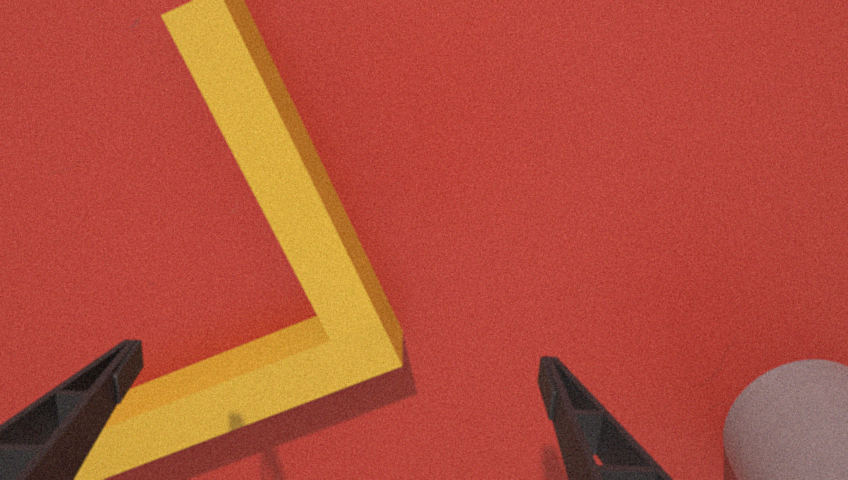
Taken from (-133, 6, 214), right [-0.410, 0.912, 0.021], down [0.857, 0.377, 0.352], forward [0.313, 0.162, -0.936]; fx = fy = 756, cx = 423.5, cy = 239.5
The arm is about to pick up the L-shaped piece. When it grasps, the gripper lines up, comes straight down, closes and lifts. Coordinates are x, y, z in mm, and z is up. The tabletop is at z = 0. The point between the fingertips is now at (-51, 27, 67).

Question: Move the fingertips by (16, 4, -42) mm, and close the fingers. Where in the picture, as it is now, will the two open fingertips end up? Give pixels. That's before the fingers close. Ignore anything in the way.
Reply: (191, 330) and (502, 343)

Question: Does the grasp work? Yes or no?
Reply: No

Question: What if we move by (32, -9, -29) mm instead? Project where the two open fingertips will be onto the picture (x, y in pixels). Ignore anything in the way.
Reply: (109, 384) and (437, 396)

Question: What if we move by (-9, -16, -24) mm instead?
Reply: (121, 249) and (480, 265)
